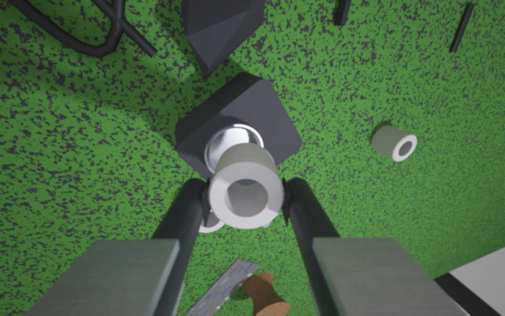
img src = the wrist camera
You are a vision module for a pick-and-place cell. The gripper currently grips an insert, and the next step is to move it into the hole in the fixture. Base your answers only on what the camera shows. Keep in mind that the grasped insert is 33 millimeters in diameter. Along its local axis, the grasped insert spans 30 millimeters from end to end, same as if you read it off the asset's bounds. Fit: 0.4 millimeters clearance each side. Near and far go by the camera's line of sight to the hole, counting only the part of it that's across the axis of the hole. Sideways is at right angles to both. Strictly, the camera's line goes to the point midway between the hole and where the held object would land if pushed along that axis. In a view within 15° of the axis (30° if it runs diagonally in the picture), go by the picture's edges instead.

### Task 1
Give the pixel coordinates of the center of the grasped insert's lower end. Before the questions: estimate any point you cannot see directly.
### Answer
[246, 170]
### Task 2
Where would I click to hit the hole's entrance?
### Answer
[235, 153]
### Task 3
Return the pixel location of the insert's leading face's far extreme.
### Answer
[258, 193]
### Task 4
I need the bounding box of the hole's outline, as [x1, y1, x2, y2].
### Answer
[209, 129, 258, 175]
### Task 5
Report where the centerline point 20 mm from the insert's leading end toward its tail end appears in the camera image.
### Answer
[246, 187]
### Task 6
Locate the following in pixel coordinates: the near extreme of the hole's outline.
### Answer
[223, 133]
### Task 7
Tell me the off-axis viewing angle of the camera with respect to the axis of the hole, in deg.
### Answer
31
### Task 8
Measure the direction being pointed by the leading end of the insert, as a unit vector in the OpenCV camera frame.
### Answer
[-0.02, -0.35, 0.94]
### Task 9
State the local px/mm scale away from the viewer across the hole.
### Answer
1.3
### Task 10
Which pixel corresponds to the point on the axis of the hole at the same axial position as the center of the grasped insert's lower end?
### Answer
[246, 172]
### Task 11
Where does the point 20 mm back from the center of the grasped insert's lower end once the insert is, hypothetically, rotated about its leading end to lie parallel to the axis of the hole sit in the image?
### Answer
[259, 191]
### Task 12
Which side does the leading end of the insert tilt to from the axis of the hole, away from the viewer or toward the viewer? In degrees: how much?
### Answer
17 degrees away
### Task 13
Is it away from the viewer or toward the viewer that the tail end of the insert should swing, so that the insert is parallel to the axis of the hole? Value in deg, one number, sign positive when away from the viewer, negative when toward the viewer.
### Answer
17
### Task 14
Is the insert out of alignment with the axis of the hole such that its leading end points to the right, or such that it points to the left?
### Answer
Right
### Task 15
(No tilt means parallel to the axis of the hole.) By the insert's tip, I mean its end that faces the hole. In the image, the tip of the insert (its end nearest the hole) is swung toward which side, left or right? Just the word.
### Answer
right
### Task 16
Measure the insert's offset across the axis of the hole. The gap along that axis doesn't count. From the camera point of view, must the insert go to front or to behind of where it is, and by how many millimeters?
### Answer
To behind, 1.4 mm
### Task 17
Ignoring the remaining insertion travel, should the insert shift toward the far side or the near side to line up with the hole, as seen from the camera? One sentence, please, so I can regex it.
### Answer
It should shift toward the far side.
